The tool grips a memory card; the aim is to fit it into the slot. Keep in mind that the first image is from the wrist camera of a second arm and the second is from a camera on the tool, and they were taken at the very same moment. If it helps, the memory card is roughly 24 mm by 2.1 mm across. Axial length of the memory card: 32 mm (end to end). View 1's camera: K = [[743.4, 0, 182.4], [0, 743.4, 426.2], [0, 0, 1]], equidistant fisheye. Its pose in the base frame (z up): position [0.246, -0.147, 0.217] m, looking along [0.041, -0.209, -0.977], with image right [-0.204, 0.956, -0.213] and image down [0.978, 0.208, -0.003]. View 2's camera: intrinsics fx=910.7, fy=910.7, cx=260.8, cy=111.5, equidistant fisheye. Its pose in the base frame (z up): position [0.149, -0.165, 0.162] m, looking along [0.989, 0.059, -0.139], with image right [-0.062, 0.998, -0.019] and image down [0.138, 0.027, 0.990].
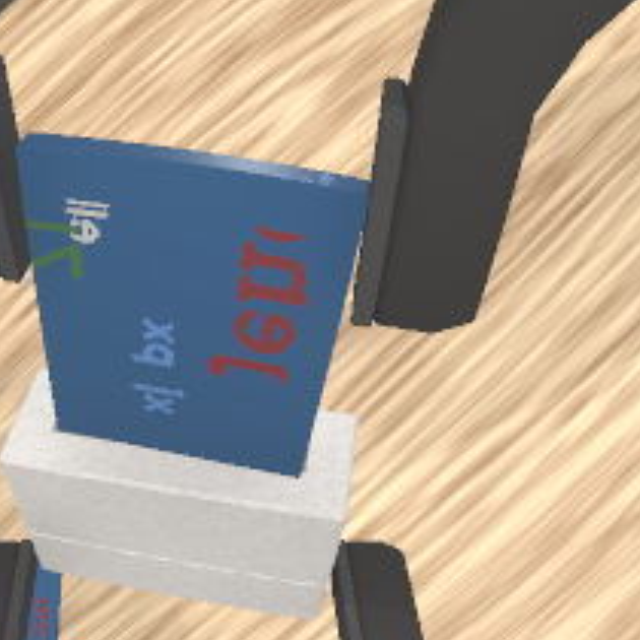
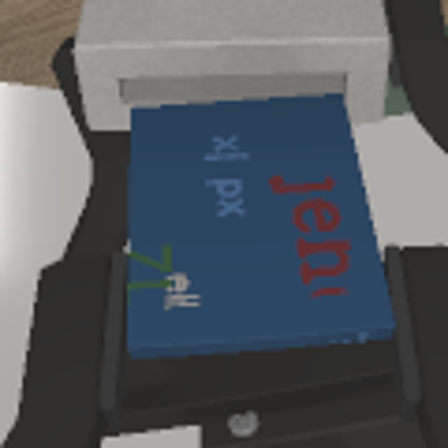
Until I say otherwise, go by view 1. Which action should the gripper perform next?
Tilt the memory card's rear end 4 deg to the left, pivoting on its leading end. Move the memory card 2 mm further from the camera. Then slide it straight in.
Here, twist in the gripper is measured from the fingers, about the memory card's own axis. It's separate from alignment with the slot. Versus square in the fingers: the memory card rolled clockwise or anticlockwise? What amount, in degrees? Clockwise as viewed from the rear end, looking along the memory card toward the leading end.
0 deg
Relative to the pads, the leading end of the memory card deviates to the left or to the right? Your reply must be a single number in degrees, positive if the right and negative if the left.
-4
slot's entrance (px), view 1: (179, 435)
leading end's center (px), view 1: (178, 446)
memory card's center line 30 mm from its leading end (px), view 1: (188, 181)
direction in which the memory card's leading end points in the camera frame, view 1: [-0.03, 0.62, 0.79]
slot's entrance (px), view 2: (233, 87)
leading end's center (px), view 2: (237, 105)
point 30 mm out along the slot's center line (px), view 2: (234, 308)
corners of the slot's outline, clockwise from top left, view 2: (117, 78), (348, 71), (346, 97), (121, 103)
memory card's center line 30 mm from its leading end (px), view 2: (260, 326)
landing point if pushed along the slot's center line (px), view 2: (237, 100)
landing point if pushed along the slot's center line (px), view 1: (179, 452)
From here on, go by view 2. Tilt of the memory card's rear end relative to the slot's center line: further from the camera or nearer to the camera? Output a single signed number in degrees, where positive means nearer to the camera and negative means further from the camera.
0
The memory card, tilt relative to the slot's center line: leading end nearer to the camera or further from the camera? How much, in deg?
0 deg
